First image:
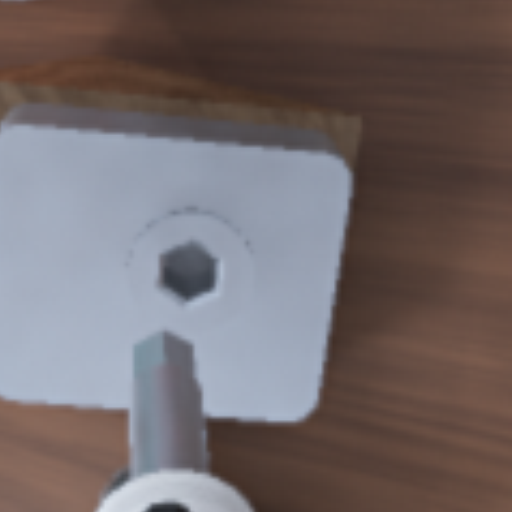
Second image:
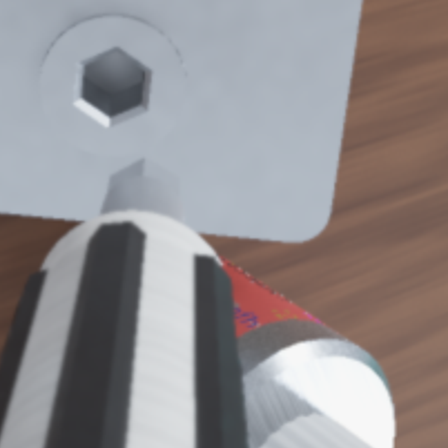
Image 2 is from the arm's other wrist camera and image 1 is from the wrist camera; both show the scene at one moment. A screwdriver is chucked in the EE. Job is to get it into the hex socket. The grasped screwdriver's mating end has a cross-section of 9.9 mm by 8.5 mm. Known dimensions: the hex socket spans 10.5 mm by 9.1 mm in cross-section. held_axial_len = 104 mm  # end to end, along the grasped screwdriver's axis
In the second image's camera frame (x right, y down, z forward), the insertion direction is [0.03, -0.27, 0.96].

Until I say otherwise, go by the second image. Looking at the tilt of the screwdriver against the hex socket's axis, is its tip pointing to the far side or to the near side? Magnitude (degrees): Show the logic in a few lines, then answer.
Tip at (144, 194)
50 mm back along its center line: (129, 338)
If it were straight, that would be at (144, 400)
The difference has a component of 59.7 px to the near side
At about 9.74 px/mm, that's 59.7 / 9.74 = 6.1 mm
Its back end leans asin(6.1 / 50) = 7° that way, so its tip points to the far side
Final answer: 7 deg to the far side

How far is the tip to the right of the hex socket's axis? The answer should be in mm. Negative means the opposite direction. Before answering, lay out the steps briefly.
Tip at (144, 194), hex socket at (112, 87)
Gap along the axis ≈ 38.4 mm
Pushed straight in, it lands at (144, 94)
Its miss has a component of 32.4 px right
Scale that way ≈ 6.81 px/mm
Offset = 32.4 / 6.81 = 4.8 mm
Final answer: 4.8

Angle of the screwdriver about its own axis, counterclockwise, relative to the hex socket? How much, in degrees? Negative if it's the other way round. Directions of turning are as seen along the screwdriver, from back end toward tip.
6

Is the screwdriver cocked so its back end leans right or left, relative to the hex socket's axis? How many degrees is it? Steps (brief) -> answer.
Tip at (144, 194)
50 mm back along its center line: (129, 338)
If it were straight, that would be at (144, 400)
The difference has a component of 17.0 px left
At about 10.8 px/mm, that's 17.0 / 10.8 = 1.6 mm
Its back end leans asin(1.6 / 50) = 2° that way, so its tip points right
Final answer: 2 deg left
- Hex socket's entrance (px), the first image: (190, 274)
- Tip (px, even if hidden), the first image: (163, 357)
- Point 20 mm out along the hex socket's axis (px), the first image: (193, 317)
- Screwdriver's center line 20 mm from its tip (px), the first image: (167, 435)
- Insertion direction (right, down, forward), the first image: [-0.03, -0.47, 0.88]
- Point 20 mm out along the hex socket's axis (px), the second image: (109, 134)
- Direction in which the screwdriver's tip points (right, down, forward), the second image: [0.05, -0.15, 0.99]
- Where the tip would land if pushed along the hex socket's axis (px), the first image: (162, 268)
